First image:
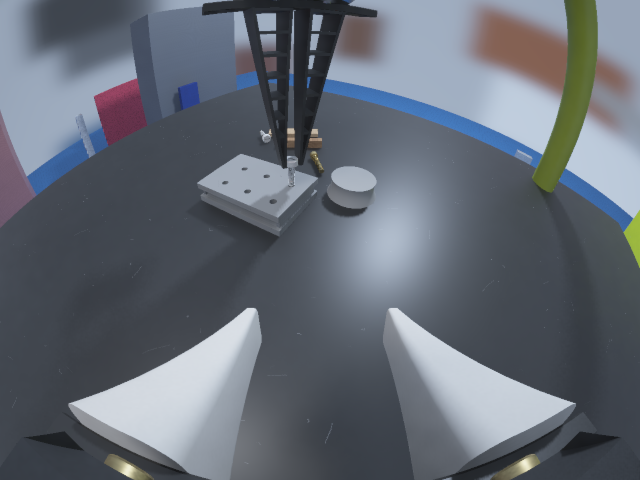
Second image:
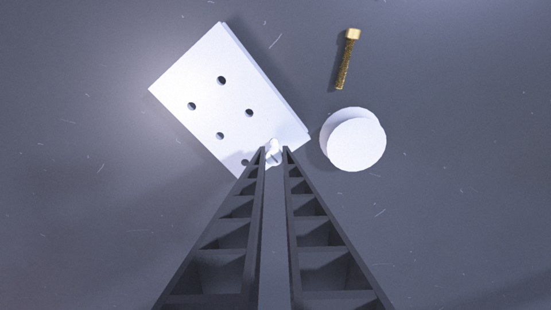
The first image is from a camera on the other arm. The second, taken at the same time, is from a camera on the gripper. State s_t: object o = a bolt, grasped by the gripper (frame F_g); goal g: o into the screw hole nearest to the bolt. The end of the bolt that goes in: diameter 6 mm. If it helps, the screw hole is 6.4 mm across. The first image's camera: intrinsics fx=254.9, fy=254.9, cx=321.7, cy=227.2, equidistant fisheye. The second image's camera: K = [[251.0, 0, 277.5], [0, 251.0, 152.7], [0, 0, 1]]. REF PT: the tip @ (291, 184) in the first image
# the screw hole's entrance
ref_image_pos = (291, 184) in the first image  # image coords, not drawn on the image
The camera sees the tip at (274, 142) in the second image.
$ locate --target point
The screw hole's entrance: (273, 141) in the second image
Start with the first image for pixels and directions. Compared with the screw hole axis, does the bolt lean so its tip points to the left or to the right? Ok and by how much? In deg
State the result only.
0.0°
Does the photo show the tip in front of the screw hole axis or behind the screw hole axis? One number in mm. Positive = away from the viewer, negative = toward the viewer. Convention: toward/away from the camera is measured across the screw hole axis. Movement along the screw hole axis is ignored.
+0.1
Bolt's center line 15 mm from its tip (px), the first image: (291, 170)
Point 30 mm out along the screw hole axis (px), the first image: (291, 155)
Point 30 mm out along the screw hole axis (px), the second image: (273, 161)
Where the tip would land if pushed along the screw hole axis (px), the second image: (274, 141)
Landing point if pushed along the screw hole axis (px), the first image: (291, 184)
